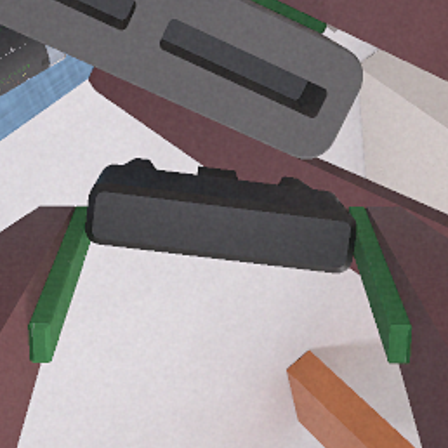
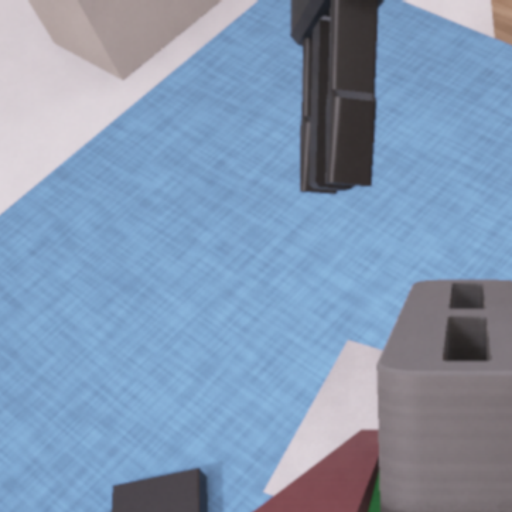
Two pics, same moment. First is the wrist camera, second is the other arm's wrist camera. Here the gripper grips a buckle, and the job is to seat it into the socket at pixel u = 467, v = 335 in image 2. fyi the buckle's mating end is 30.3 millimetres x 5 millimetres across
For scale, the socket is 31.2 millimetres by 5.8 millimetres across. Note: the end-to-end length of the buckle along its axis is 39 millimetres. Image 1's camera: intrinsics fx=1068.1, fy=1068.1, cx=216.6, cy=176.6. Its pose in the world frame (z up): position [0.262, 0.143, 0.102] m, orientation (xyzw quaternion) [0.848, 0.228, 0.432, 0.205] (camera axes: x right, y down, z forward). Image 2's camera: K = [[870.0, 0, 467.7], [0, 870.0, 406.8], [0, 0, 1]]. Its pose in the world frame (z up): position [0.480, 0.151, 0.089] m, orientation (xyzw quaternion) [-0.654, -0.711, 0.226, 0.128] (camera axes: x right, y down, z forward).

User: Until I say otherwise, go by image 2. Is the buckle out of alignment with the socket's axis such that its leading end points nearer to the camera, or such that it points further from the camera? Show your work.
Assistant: If it were straight, the buckle would be seen about 88° from end-on
It's seen about 93° from end-on
Its tail end leans 93 - 88 = 5° further from the camera, so its leading end points nearer to the camera
=> nearer
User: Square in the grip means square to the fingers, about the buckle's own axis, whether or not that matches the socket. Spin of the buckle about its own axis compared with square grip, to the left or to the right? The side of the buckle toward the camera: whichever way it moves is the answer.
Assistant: left
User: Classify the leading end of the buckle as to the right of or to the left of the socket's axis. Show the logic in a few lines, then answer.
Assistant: Leading end at (331, 189), socket at (467, 335)
Gap along the axis ≈ 19.1 mm
Pushed straight in, it lands at (337, 336)
Its miss has a component of 129.1 px to the left
Scale that way ≈ 7.51 px/mm
Offset = 129.1 / 7.51 = 17.2 mm
=> left
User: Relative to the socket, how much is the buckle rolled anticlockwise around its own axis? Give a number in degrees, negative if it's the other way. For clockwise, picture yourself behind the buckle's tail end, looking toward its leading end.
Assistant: 18
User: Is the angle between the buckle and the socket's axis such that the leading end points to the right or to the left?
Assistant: left
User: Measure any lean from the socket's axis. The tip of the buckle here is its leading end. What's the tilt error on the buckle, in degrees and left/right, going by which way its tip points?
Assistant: 4° left
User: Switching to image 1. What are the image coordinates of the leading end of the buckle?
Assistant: (214, 183)
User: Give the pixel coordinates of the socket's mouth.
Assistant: (244, 69)
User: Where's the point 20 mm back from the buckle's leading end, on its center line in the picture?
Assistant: (217, 203)
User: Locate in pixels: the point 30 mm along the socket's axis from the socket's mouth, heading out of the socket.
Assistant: (265, 96)
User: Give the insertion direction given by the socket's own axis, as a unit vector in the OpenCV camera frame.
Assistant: [-0.08, -0.24, 0.97]
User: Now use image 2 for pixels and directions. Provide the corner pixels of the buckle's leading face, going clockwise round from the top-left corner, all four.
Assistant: (298, 191), (328, 182), (372, 185), (334, 194)
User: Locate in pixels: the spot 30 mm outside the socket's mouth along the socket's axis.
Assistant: (466, 98)
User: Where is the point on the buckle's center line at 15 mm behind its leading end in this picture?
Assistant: (335, 64)
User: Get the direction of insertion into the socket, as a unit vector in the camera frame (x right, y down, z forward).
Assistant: [0.00, 0.96, 0.27]
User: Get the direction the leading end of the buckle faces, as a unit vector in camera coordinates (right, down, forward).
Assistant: [-0.06, 0.98, 0.18]
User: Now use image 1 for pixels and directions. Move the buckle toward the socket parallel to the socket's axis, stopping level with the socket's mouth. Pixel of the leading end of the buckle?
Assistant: (206, 157)
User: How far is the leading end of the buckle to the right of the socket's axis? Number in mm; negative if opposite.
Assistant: -6.8
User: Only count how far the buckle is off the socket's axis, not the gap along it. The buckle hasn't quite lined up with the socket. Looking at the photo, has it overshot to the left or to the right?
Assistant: It has overshot to the left.
